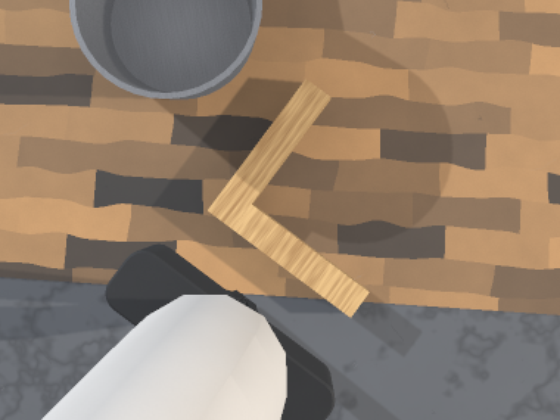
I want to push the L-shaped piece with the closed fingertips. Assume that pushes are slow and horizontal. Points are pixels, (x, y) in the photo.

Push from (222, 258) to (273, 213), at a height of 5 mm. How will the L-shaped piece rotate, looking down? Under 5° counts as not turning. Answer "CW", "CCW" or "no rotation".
no rotation
